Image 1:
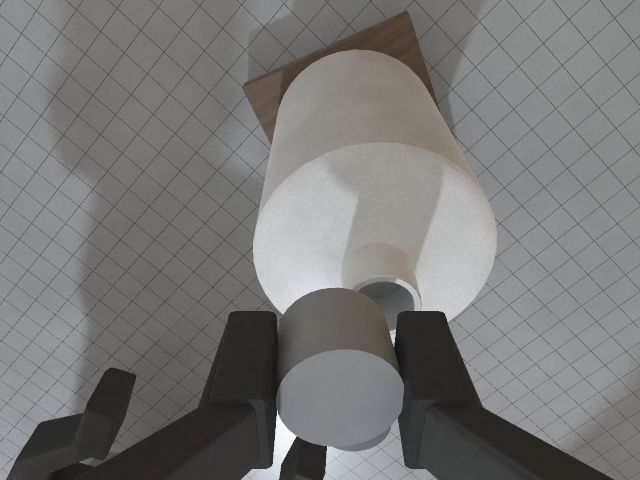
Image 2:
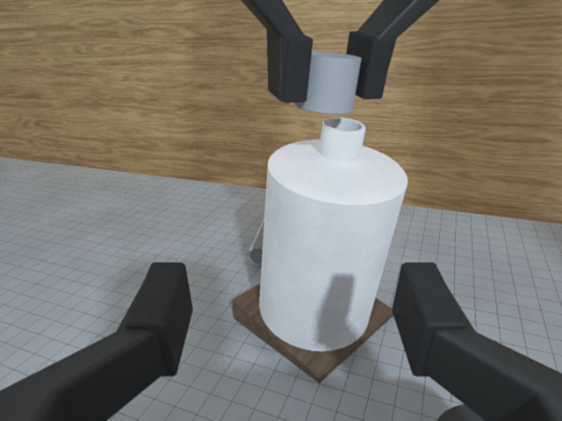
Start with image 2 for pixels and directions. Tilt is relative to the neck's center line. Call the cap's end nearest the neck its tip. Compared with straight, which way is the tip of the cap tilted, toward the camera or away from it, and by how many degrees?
Toward the camera, 6°

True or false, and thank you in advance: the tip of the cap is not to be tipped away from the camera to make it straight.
False

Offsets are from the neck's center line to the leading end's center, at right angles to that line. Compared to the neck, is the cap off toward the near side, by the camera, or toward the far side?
Toward the near side, 6.0 mm.

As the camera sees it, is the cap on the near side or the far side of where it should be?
the near side

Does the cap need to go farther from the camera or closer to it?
Farther from the camera, by 6.0 mm.

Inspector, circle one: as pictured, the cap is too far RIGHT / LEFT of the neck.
Left
